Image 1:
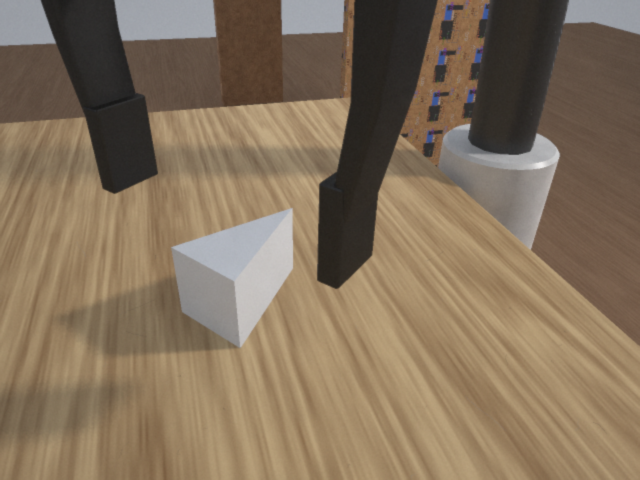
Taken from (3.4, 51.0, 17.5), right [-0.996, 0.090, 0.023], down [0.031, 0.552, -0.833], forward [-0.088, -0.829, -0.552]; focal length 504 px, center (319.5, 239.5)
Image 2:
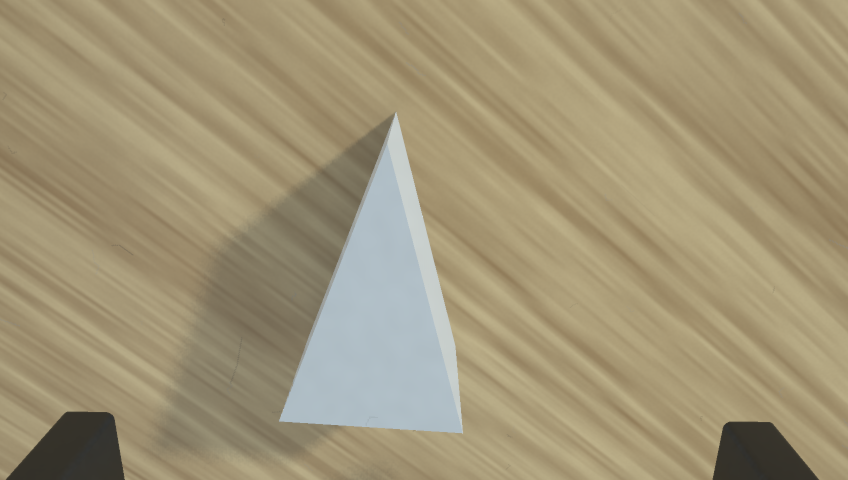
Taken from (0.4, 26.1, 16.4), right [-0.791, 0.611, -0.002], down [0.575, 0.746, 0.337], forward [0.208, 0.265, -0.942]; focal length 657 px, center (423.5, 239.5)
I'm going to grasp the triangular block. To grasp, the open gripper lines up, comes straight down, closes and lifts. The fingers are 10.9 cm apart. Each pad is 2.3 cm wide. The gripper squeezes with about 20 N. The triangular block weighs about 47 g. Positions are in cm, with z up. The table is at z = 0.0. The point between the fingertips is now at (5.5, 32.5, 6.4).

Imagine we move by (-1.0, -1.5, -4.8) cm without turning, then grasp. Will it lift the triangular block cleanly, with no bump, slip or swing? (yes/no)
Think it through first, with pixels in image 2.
Open fingertips: (192, 278) and (636, 285)
Their height above the table: 1.6 cm
Way in: clear.
The fingers overlap it by 2.4 cm from their tips.
Width at the pads: 3.1 cm
Once gripped, the pads press on it about 20° from head-on.
Weight: about 47 g
Center of mass: (381, 302), 0.3 cm horizontally from the middle of where it's gripped
The pads can hold that.
Answer: yes

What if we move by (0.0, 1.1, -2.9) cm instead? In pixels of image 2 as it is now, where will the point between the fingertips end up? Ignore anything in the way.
(448, 421)

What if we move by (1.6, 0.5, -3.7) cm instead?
(379, 420)

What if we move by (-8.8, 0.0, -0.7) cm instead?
(832, 186)

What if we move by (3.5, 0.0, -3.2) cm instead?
(306, 457)
